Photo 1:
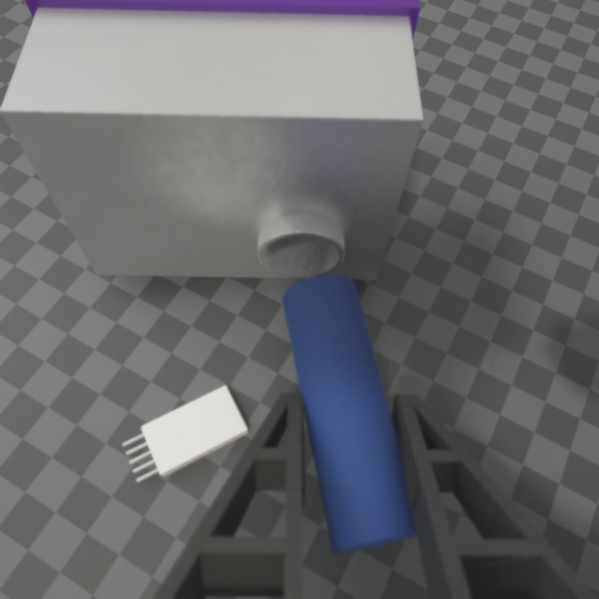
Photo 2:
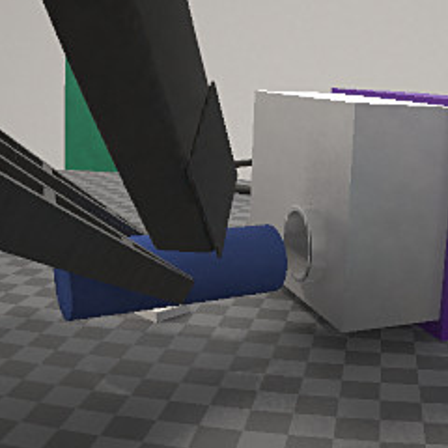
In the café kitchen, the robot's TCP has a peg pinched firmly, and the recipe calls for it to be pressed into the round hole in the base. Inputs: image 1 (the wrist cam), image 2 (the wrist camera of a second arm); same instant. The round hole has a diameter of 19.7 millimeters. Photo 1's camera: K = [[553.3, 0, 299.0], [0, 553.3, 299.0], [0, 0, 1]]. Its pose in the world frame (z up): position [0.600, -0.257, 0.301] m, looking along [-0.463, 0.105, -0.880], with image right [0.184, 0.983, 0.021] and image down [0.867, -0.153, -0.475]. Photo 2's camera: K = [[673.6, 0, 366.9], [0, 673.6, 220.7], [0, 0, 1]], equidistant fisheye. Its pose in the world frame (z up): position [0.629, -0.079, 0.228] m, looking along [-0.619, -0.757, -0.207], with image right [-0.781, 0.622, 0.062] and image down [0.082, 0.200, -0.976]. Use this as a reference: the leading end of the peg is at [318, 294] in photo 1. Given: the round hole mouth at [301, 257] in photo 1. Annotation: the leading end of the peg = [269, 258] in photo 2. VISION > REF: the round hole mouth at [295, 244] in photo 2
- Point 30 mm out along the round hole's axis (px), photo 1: [300, 365]
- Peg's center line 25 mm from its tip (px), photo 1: [340, 386]
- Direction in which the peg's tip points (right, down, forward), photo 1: [-0.19, -0.86, 0.47]
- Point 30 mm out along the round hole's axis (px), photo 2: [196, 249]
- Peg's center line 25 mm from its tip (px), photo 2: [188, 267]
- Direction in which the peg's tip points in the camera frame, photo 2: [0.78, -0.07, 0.62]
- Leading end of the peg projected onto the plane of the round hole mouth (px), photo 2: [301, 255]
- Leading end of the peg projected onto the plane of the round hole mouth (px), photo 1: [318, 262]
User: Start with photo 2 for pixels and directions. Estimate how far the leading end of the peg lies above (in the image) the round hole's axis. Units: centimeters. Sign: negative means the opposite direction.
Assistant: -0.35
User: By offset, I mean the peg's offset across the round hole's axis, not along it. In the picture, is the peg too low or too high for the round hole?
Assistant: It's too low in the picture.
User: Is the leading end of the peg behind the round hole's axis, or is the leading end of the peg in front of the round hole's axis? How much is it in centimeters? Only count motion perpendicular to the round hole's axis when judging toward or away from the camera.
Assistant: 0.38 cm in front
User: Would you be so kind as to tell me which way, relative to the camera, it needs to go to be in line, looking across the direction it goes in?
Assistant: Away from the camera
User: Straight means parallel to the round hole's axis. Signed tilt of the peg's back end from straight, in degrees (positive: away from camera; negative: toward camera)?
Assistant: -10.9°
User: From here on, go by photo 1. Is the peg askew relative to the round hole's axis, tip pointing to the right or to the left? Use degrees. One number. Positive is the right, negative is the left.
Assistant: -11.2
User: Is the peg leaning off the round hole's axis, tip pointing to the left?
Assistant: Yes
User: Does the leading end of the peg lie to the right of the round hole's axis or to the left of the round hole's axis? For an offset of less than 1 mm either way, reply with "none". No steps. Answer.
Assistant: Right
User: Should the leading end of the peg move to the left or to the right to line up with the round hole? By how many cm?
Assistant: 0.46 cm left
